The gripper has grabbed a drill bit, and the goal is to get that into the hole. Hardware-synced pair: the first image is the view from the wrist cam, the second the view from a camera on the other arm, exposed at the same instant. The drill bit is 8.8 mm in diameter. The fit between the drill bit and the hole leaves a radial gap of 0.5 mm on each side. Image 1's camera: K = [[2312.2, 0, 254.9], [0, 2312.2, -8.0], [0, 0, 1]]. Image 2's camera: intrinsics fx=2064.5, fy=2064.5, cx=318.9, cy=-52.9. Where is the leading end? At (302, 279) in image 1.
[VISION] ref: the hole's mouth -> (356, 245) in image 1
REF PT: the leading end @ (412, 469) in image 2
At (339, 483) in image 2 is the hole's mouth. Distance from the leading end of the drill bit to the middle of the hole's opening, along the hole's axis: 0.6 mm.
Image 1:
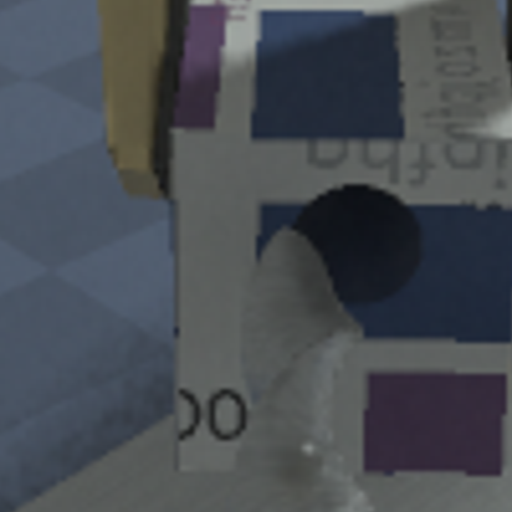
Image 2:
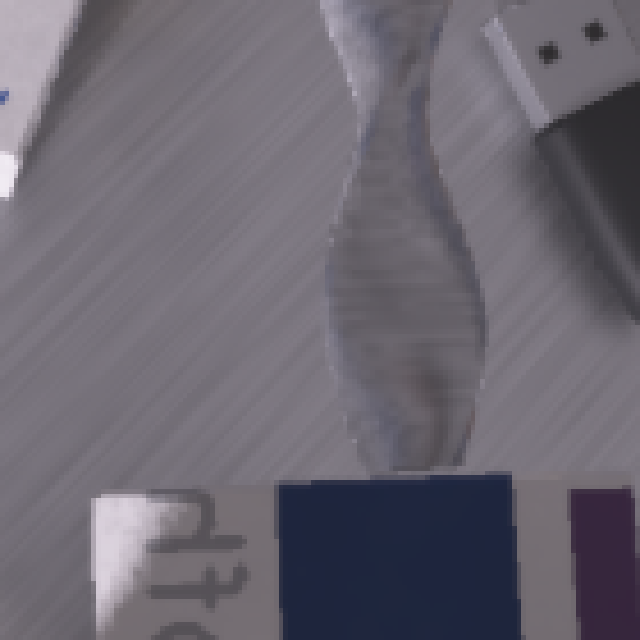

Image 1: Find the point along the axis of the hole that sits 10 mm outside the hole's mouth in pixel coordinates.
(358, 309)

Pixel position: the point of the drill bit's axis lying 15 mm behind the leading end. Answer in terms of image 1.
(301, 380)

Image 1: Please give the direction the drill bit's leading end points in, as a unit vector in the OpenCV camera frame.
[0.02, -0.34, 0.94]

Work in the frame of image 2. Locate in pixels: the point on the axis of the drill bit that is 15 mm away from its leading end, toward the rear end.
(397, 187)

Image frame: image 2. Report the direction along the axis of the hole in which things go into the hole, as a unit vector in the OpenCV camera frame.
[0.04, 0.96, -0.27]

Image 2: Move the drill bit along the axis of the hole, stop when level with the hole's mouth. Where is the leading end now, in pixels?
(412, 481)

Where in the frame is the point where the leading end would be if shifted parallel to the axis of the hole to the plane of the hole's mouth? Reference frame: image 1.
(302, 275)

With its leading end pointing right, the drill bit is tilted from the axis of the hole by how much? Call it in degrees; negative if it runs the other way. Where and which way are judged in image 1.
-0.2

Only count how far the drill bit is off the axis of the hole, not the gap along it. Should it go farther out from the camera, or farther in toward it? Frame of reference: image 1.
Farther in toward the camera, 2.5 mm.
